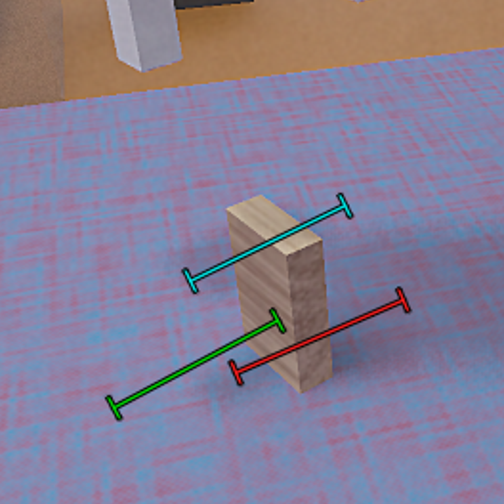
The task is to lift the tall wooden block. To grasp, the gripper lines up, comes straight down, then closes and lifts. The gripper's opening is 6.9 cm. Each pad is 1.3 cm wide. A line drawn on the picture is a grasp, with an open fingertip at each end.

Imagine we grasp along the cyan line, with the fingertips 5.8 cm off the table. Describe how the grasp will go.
It's held firmly, and lifts cleanly.
